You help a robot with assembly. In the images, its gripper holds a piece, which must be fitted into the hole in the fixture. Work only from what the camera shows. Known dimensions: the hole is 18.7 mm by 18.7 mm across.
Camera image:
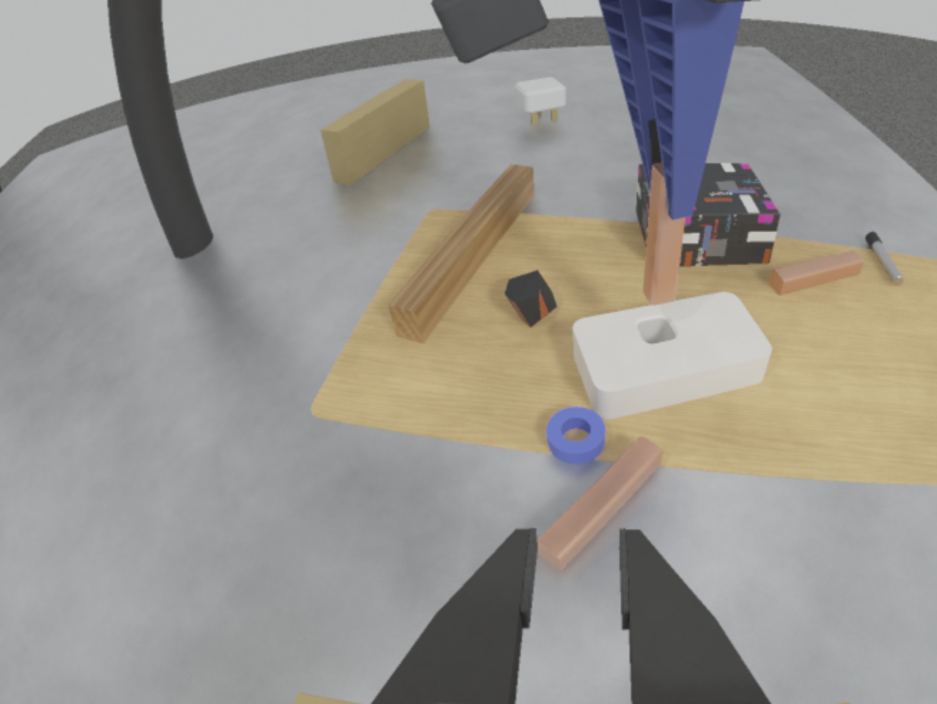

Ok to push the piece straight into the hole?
Yes. It's lined up and straight, so push it straight in.
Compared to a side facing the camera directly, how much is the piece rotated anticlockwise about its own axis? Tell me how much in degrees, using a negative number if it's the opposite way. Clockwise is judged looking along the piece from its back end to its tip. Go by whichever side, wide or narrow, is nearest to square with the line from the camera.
26
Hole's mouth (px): (656, 328)
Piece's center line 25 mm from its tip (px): (662, 257)
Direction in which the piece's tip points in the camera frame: [-0.01, 0.72, 0.70]
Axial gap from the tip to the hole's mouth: 24.7 mm
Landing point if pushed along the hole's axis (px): (655, 329)
